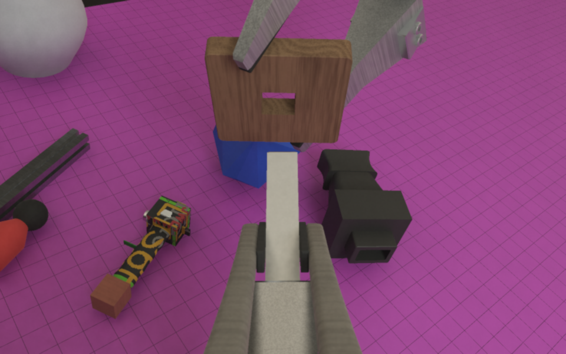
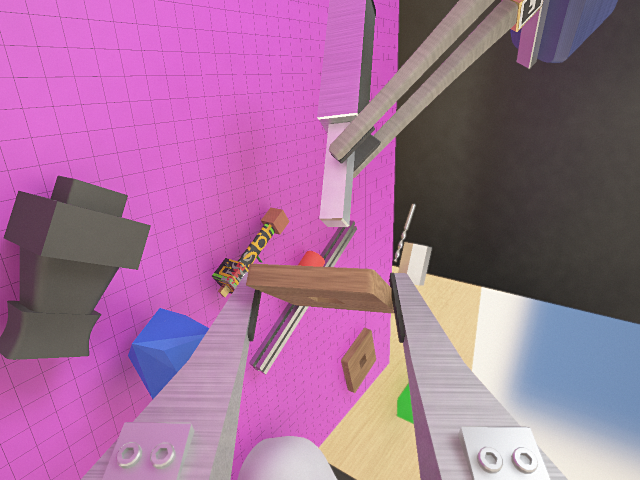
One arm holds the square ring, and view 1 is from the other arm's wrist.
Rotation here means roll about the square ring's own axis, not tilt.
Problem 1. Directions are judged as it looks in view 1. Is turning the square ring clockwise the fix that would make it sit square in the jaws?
no
